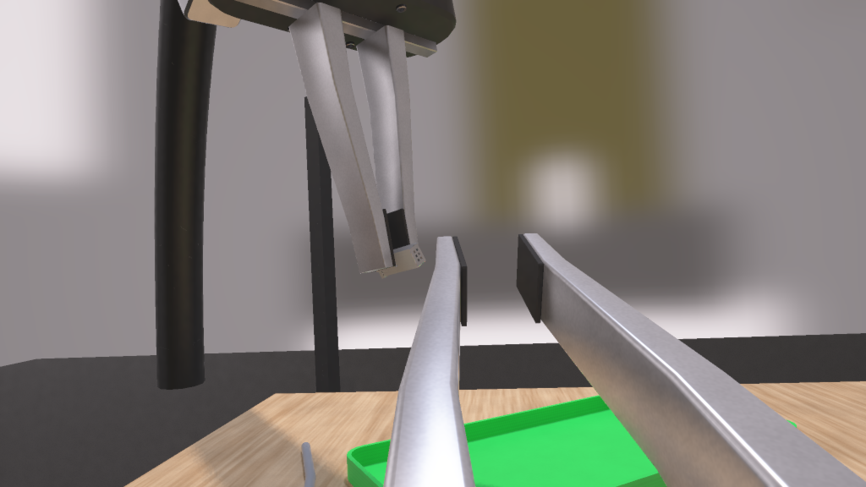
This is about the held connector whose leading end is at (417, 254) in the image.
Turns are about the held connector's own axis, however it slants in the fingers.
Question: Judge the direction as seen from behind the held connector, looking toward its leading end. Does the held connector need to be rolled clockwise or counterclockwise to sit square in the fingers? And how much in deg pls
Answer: Counterclockwise, 23°
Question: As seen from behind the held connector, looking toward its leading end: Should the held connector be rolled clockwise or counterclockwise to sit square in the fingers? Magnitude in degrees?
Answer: Counterclockwise, 23°
